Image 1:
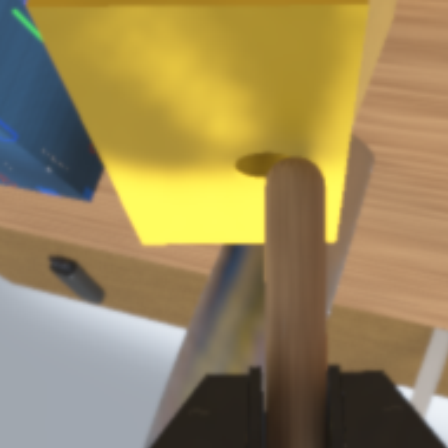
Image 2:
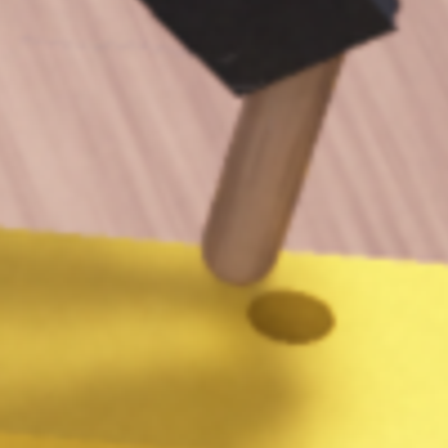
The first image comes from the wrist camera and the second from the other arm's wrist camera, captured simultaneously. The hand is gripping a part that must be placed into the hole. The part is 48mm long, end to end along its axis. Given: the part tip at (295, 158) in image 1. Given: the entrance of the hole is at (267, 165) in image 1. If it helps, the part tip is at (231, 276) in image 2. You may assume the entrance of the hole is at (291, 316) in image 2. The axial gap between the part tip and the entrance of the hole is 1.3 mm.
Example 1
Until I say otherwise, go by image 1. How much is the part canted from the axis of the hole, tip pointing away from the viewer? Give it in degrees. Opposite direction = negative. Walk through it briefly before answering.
If it were straight, the part would be seen about 67° from end-on
It's seen about 75° from end-on
Its back end leans 75 - 67 = 8° away from the viewer, so its tip points toward the viewer
=> -8
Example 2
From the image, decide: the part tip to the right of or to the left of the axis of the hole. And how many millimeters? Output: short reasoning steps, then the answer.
Tip at (295, 158), hole at (267, 165)
Gap along the axis ≈ 1.3 mm
Pushed straight in, it lands at (295, 146)
Its miss has a component of 28.0 px to the right
Scale that way ≈ 9.17 px/mm
Offset = 28.0 / 9.17 = 3.1 mm
=> 3.1 mm right
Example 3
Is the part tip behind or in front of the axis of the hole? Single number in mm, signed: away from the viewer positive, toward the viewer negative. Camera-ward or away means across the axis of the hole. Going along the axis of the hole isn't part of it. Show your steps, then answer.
Image 1: tip at (295, 158), hole at (267, 165)
Image 2: tip at (231, 276), hole at (291, 316)
Let g be the gap along the axis, d the offset away from image 1's camera, and s the offset to the right in image 1
s ≈ 3.0 mm
In image 1 it looks -0.8 mm out along the axis: 0.92 g + 0.38 d - 0.01 s = -0.8
In image 2 it looks -5.4 mm across the axis (right is positive): 1.0 d - 0.09 s = -5.4
Solving: g = 1.3 mm, d = -5.1 mm
=> -5.1
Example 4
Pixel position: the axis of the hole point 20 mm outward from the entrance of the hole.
(269, 341)
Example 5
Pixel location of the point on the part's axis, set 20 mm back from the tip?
(296, 346)
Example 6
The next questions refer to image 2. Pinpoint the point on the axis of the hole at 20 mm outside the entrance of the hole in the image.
(323, 113)
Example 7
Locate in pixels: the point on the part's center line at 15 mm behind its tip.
(277, 129)
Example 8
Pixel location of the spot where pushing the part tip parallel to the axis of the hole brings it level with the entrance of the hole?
(229, 288)
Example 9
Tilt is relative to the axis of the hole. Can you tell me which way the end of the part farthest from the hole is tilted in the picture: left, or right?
Right
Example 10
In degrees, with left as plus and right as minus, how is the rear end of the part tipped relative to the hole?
-8°
